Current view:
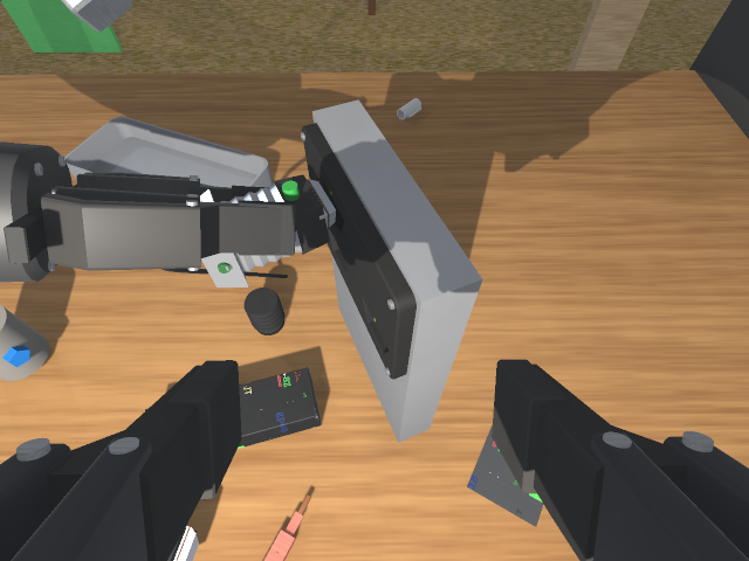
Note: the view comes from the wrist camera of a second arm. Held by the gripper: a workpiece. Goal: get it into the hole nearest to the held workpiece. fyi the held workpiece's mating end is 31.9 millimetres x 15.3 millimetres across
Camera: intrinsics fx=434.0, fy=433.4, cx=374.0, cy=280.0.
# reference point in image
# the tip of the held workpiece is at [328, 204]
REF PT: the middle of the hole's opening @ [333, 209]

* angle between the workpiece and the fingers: 22°
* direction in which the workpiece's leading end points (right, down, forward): [0.90, -0.36, 0.22]
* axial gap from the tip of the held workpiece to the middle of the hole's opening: 1 mm
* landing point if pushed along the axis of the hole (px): [329, 203]
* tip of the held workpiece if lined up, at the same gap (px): [332, 209]
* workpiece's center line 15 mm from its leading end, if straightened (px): [302, 212]

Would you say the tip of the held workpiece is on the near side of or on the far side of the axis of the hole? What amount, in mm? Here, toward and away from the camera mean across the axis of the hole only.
Can't tell exactly from this view: probably between 2 mm to the far side and 17 mm to the far side. I'd look again from closer, or from another side.

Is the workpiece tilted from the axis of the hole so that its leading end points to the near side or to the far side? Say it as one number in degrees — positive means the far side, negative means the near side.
1

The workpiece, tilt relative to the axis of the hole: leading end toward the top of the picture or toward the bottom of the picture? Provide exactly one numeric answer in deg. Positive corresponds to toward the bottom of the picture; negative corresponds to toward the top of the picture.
-2

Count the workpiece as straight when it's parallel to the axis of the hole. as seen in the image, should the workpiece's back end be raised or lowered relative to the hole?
it should be raised.

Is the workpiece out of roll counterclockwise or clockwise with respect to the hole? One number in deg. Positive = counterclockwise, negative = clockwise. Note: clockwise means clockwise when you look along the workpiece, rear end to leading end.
5

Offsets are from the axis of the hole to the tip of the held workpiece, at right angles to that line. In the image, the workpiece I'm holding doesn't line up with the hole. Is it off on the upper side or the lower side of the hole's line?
upper

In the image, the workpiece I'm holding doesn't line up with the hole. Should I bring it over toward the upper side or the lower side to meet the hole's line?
lower
